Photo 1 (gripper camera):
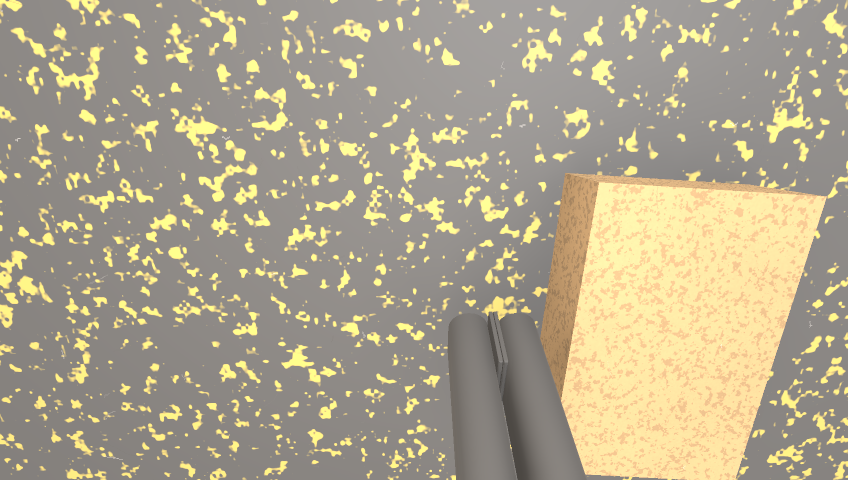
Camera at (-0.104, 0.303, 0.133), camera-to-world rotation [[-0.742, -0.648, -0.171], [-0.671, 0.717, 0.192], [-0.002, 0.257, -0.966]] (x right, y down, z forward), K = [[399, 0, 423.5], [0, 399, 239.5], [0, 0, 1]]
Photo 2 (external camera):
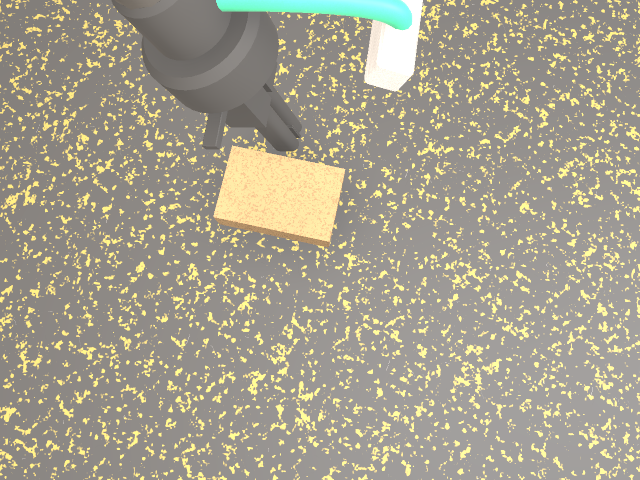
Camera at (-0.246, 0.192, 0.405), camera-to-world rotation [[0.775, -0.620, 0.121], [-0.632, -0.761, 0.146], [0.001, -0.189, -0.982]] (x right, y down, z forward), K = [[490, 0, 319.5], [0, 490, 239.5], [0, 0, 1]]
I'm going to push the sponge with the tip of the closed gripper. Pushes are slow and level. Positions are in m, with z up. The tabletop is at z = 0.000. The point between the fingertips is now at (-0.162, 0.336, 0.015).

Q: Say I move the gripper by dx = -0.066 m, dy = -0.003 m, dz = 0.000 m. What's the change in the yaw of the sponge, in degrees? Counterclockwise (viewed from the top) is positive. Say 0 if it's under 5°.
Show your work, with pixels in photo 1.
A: The push goes from (489, 336) to (629, 445).
In photo 1, it goes mostly right.
The center of mass is at (649, 327). Projected to the push's height, it's at (652, 330).
The push's line passes below the center of mass.
Pushing right, below the center of mass, turns it counterclockwise.
Answer: 37

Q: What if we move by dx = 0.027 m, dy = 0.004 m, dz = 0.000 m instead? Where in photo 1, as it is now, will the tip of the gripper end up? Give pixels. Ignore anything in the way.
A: (419, 294)

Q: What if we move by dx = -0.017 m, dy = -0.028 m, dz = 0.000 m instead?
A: (589, 309)

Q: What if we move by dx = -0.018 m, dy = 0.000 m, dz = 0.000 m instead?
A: (527, 369)

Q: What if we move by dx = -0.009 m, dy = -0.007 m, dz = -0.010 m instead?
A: (519, 325)
